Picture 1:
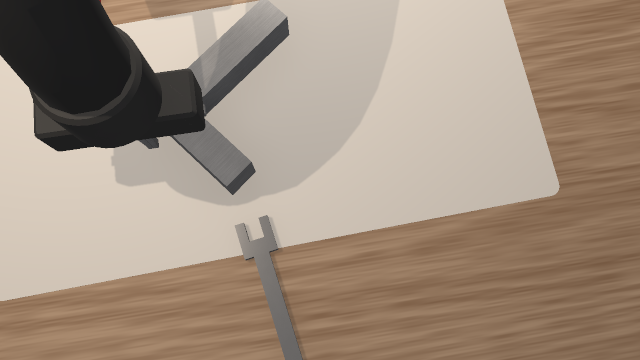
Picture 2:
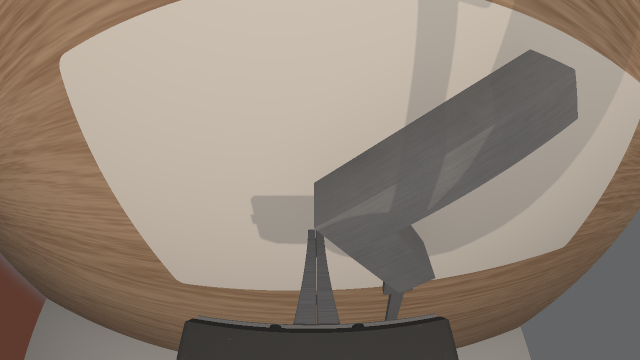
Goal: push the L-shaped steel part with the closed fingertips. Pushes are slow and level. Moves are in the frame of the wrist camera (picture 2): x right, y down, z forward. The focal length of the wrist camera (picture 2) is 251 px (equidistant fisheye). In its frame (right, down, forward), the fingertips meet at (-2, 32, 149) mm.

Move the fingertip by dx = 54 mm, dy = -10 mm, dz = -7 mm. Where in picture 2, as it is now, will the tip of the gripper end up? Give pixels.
(406, 216)

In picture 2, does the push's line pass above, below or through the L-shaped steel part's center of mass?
Below it

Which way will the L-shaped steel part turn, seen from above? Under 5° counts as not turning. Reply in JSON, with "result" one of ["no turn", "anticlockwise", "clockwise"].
{"result": "anticlockwise"}

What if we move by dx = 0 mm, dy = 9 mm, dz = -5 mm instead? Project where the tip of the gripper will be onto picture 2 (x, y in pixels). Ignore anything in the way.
(315, 249)

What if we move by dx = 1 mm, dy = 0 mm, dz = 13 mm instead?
(317, 228)
